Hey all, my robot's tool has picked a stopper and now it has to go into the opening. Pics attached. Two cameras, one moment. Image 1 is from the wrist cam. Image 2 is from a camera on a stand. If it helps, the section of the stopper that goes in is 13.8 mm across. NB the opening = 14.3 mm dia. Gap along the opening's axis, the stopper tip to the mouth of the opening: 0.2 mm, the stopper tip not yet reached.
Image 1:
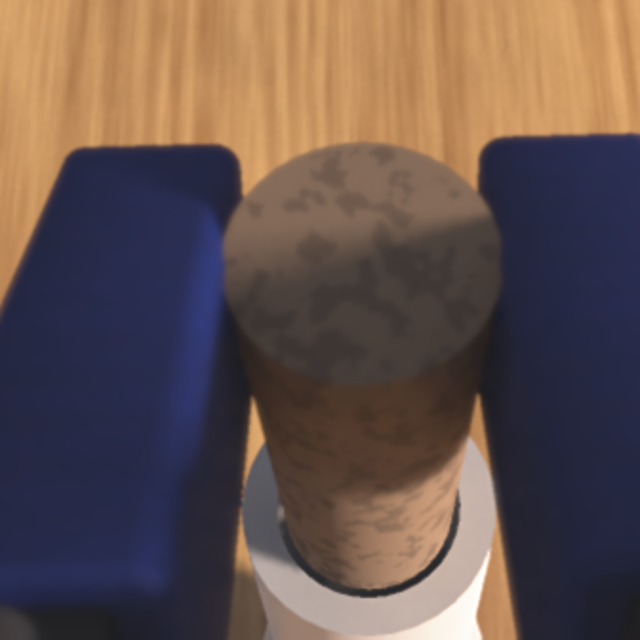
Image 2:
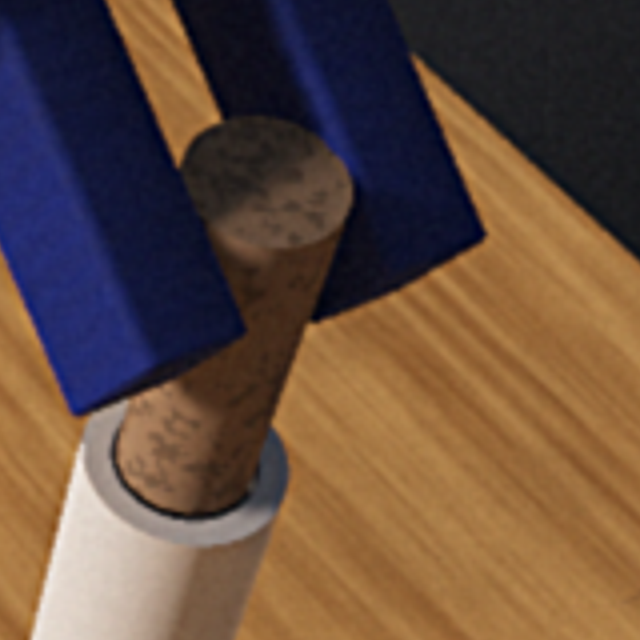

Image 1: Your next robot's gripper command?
It's lined up and straight, so push it straight in.
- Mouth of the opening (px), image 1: (368, 504)
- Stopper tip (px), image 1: (368, 504)
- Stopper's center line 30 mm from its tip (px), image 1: (363, 324)
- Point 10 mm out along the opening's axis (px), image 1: (367, 455)
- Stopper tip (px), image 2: (185, 458)
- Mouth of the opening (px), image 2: (185, 459)
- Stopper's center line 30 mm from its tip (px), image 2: (248, 242)
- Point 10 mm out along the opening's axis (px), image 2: (205, 392)
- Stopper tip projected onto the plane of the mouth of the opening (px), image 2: (185, 459)
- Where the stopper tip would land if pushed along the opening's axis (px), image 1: (368, 505)
